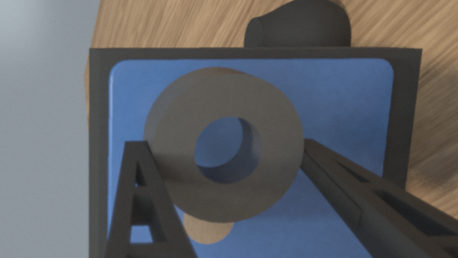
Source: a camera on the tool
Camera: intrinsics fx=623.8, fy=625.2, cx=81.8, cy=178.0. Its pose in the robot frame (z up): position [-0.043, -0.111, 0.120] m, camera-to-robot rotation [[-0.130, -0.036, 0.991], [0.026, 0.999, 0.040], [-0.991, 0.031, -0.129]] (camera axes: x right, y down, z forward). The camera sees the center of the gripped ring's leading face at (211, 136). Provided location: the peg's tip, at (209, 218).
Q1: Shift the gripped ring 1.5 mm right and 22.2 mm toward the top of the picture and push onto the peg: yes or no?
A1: No. That move goes the wrong way. Tilt the gripped ring's back end 5° right and 2° toward the top of the picture, pivoting on its leading end. Shift the gripped ring 1.5 mm right and 22.2 mm toward the bottom of the picture. Then slide it straight on.

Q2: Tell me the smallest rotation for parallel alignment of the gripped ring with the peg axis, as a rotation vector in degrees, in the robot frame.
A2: [-1, -5, 2]

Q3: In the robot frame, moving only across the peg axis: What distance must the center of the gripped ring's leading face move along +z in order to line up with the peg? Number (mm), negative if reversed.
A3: -1.5

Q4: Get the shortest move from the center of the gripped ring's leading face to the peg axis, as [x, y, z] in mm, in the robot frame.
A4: [4.3, 21.8, -1.5]
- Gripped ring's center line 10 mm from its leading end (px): (222, 145)
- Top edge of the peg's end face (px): (210, 193)
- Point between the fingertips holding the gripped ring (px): (218, 147)
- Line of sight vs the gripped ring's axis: 19°
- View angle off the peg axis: 26°
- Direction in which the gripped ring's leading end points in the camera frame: [-0.05, -0.27, 0.96]
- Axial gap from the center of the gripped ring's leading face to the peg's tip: 3.1 mm
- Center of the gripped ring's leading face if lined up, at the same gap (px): (213, 222)
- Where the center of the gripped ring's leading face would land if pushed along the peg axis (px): (207, 134)
